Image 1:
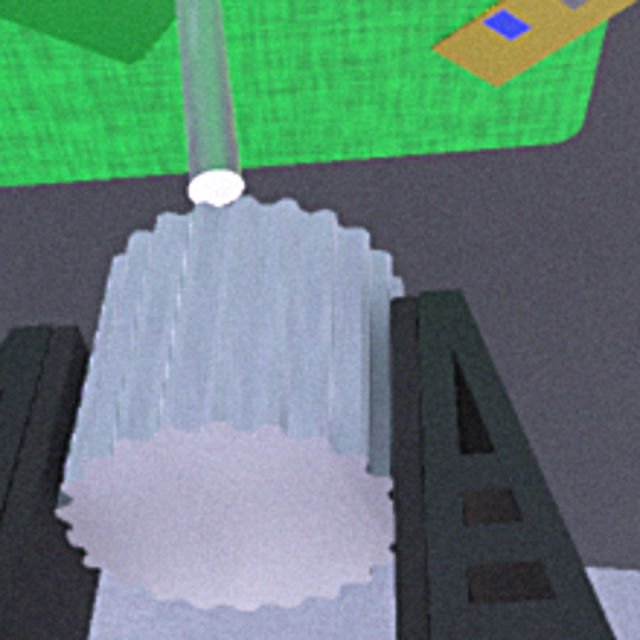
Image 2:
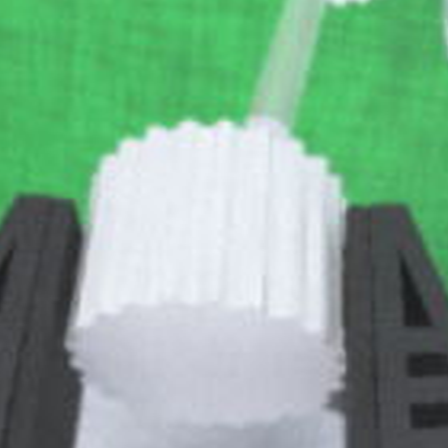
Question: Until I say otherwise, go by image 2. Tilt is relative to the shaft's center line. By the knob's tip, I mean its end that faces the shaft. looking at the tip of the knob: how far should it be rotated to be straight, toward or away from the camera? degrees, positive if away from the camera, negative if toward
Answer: +4°

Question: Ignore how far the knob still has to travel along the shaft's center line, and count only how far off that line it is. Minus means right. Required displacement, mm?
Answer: -2.8 mm

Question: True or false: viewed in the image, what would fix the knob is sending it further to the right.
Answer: True

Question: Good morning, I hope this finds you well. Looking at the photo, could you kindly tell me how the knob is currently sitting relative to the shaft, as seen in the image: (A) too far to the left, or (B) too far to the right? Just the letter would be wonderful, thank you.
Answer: A

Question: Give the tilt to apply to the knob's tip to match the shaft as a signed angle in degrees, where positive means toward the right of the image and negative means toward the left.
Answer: +11°

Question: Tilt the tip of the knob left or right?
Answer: Right
